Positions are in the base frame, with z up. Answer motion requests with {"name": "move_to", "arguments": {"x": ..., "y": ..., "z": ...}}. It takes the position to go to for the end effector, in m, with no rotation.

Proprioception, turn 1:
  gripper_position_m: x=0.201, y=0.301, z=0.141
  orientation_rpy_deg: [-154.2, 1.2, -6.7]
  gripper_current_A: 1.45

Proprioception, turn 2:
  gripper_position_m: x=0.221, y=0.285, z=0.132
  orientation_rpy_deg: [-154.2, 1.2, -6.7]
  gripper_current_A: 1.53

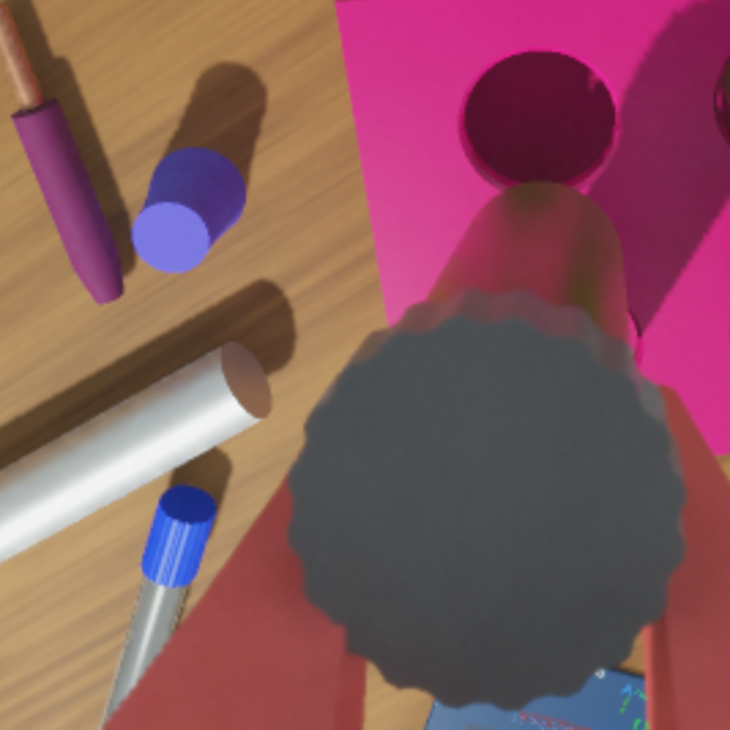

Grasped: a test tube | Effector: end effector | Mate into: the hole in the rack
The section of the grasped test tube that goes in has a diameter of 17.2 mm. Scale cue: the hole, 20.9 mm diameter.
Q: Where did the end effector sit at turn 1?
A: x=0.201, y=0.301, z=0.141

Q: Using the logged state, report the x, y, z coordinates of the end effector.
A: x=0.221, y=0.285, z=0.132
